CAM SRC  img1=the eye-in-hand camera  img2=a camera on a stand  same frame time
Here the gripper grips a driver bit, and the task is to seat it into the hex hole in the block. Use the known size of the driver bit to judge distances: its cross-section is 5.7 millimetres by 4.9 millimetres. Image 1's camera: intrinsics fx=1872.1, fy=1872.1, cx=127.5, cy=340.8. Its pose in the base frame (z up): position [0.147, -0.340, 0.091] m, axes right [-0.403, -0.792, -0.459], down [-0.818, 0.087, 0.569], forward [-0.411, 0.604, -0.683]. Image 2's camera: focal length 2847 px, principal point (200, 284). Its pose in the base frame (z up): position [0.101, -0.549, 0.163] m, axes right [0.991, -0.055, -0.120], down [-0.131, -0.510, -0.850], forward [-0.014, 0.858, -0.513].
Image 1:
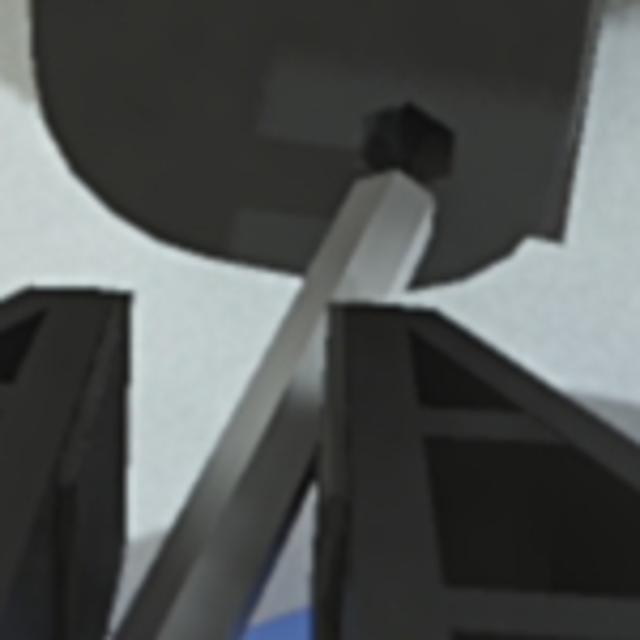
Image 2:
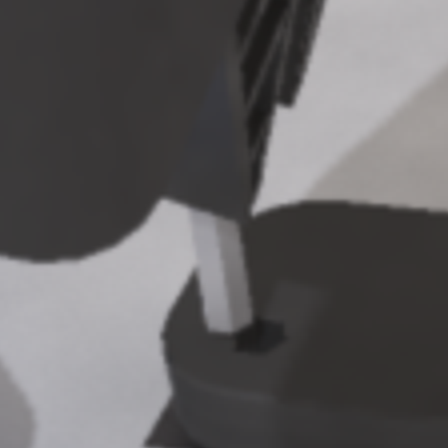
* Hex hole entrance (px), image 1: (405, 148)
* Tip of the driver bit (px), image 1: (394, 205)
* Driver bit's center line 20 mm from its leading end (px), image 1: (299, 395)
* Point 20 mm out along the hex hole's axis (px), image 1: (322, 342)
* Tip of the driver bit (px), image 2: (229, 319)
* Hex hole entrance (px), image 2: (258, 335)
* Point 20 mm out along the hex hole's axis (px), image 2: (228, 190)
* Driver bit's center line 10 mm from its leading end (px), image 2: (217, 247)
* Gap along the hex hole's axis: 1.7 mm
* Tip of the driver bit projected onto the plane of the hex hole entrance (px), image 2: (231, 331)
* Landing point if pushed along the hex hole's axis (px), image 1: (400, 191)

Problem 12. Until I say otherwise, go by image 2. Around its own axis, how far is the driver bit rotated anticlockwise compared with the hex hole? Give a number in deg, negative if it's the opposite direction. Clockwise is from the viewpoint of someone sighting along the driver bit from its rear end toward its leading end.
0

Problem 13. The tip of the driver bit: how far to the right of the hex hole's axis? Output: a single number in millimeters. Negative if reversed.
-2.8

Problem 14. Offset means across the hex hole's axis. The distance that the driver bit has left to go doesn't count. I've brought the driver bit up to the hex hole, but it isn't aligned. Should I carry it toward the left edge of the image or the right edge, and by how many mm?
The right edge, 2.8 mm

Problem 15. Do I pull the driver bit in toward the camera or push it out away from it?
Pull it in toward the camera, 1.6 mm.

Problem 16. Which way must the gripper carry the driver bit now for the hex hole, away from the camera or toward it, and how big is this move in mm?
Toward the camera, 1.6 mm.
